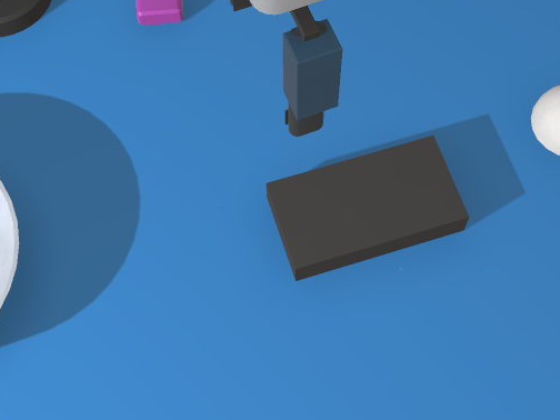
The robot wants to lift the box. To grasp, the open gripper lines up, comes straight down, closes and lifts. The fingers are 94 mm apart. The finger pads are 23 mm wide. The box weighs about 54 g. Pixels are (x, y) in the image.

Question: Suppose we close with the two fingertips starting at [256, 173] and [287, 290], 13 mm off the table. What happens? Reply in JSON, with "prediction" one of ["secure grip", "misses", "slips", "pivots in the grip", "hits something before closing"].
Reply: {"prediction": "secure grip"}
